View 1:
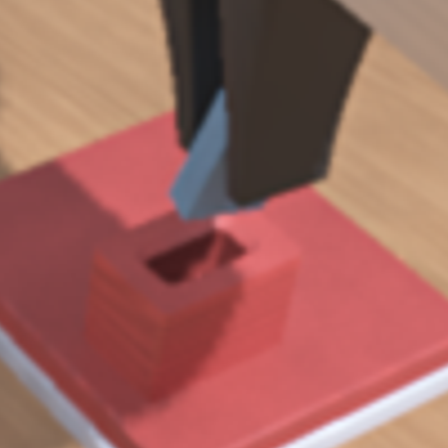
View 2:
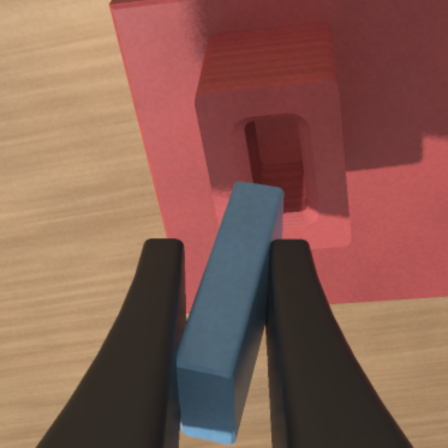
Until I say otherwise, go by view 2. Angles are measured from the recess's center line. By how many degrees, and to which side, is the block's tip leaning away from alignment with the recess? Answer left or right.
10 degrees, right
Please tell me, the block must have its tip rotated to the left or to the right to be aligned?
To the left.
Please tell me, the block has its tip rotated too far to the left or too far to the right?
Too far to the right.
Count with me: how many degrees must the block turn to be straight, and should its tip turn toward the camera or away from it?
11 degrees, away from the camera.
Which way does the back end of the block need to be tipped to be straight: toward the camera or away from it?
The back end needs to be tipped toward the camera.
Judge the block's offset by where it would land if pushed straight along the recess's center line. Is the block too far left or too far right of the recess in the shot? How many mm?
Left, 2.2 mm
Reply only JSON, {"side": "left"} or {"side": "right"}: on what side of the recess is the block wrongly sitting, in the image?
{"side": "left"}
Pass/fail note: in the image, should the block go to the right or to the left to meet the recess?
To the right
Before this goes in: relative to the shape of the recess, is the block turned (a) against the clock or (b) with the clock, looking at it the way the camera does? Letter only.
b
